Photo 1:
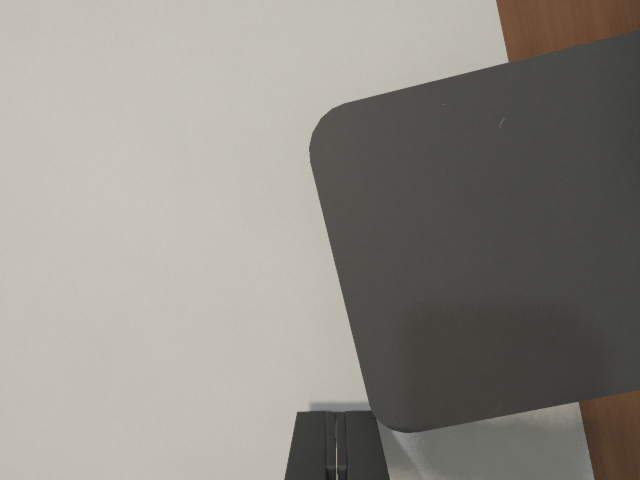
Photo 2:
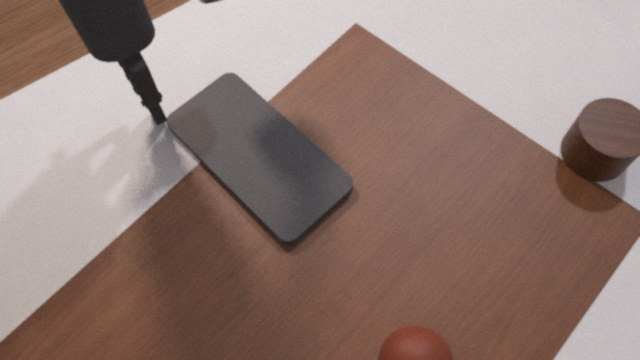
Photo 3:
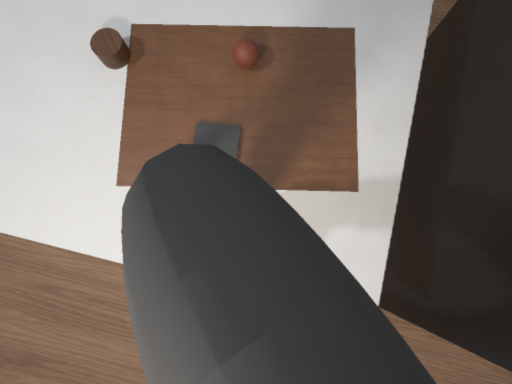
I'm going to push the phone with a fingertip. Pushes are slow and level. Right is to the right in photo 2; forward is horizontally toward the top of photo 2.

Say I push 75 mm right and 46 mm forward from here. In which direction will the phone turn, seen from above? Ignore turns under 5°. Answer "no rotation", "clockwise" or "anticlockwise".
clockwise
